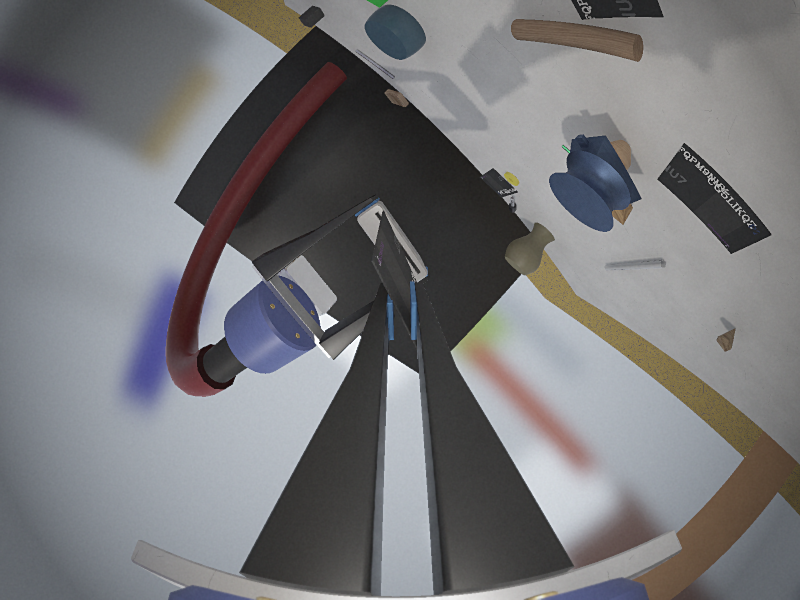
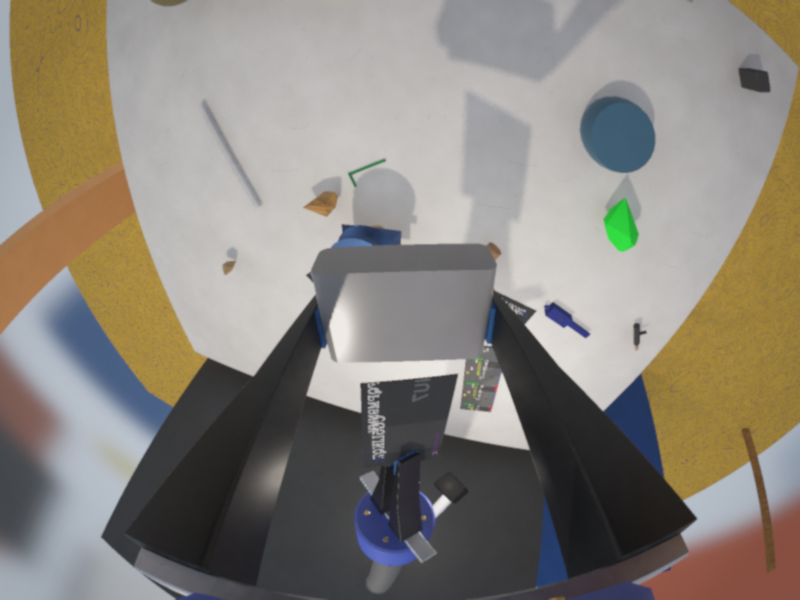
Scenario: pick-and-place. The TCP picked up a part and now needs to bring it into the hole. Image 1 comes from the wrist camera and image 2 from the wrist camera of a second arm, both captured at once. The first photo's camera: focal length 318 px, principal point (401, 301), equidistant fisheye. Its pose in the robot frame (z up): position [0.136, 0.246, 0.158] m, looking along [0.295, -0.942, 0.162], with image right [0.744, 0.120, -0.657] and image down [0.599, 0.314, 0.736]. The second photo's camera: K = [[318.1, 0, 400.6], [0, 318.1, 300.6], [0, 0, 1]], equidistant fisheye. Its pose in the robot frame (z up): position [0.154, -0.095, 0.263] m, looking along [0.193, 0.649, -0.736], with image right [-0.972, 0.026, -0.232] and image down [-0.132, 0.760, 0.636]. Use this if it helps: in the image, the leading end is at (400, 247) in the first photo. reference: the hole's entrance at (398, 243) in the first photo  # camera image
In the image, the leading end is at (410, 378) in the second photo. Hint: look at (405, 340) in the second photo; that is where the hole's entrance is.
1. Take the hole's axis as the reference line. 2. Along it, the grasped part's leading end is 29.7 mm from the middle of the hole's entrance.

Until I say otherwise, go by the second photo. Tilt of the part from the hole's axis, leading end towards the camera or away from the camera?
Away
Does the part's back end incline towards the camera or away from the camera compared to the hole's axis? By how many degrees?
Towards, 7 degrees
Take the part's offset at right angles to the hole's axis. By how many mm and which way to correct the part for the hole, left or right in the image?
2.2 mm left
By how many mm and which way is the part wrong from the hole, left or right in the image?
2.2 mm right
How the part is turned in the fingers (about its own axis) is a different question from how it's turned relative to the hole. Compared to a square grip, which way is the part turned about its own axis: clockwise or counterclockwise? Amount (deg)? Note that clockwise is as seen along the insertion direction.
Counterclockwise, 22 degrees
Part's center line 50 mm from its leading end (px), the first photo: (401, 280)
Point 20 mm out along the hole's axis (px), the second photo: (406, 368)
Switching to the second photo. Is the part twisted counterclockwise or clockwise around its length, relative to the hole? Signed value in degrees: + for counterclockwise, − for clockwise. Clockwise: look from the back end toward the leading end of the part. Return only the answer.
-11
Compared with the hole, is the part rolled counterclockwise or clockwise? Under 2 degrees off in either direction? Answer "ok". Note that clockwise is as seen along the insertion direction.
Clockwise
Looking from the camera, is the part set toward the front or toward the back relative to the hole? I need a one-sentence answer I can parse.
It is set toward the back.
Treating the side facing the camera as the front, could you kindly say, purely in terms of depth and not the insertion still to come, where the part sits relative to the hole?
Behind it
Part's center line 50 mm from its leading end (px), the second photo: (404, 434)
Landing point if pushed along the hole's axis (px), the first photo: (398, 240)
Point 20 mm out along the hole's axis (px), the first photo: (399, 248)
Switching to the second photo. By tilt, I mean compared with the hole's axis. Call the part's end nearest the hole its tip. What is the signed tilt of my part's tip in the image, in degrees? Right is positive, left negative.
5°
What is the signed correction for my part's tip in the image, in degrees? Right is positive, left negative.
-5°
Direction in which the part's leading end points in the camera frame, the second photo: [0.06, -0.87, -0.49]
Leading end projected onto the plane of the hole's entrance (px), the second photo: (410, 337)
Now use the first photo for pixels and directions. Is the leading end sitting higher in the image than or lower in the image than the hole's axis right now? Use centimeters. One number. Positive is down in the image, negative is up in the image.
-0.27
